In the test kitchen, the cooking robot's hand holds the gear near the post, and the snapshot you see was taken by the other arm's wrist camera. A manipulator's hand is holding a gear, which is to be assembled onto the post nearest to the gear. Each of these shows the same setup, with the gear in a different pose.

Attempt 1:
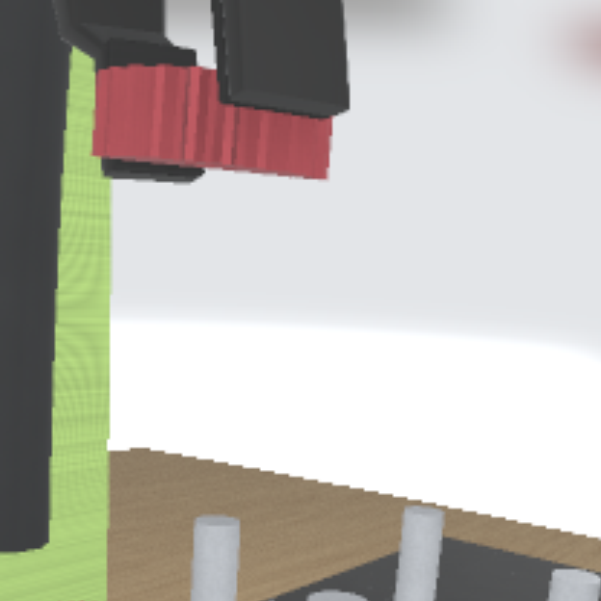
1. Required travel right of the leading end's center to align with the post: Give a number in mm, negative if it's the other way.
2.7
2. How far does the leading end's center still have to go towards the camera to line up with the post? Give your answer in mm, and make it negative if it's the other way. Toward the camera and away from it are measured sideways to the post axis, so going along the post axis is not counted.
2.7
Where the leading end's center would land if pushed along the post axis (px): (202, 516)

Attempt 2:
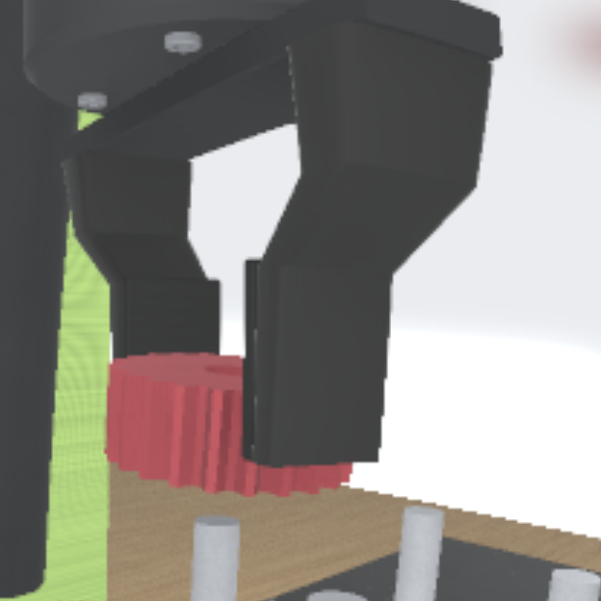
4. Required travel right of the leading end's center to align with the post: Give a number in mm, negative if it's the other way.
-1.4
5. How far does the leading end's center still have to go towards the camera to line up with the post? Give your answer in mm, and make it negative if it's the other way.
-8.2
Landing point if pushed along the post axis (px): (225, 533)

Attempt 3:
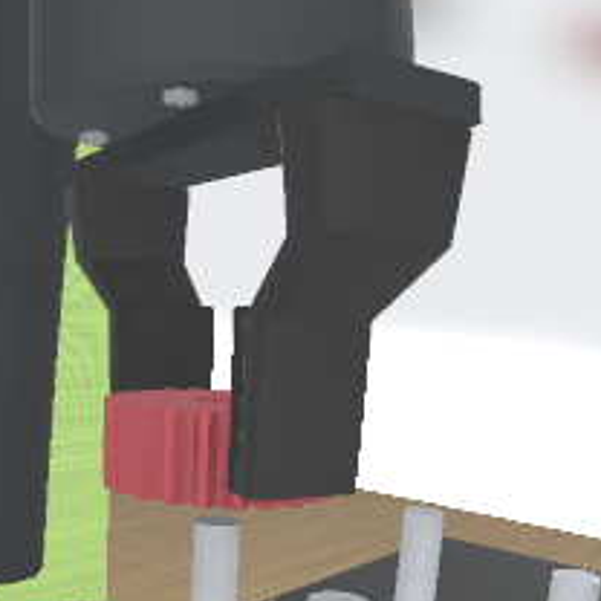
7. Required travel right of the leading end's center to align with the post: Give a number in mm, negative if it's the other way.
0.0
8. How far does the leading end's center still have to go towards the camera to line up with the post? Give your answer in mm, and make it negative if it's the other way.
0.0
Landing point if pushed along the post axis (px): (217, 520)

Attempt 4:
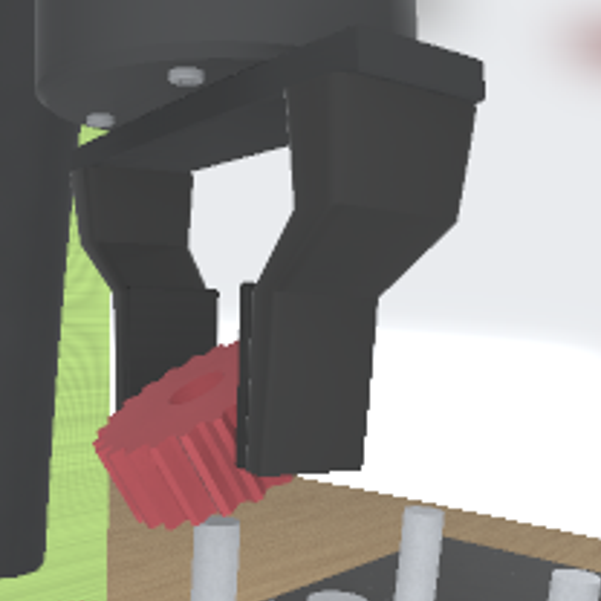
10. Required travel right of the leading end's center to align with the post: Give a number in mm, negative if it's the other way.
-2.6
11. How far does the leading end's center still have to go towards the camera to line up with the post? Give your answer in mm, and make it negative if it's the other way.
1.3
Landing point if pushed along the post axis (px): (232, 519)

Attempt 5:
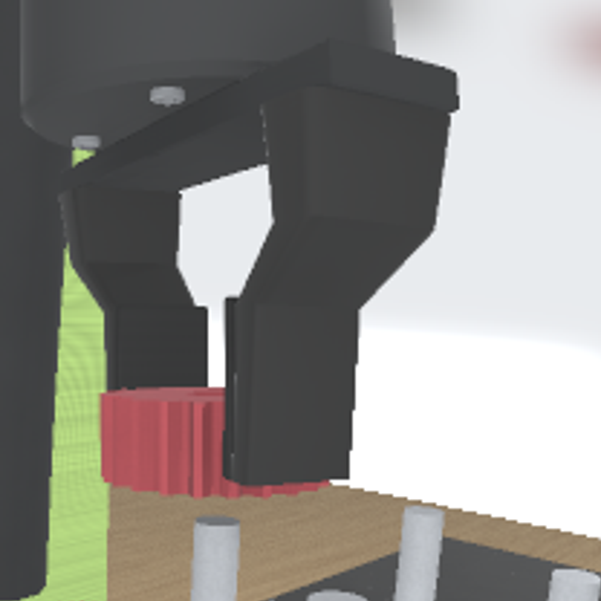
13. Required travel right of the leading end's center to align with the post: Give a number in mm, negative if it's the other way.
0.7
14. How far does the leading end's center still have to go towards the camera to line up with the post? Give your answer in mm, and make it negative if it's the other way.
2.2
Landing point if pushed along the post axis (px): (214, 517)
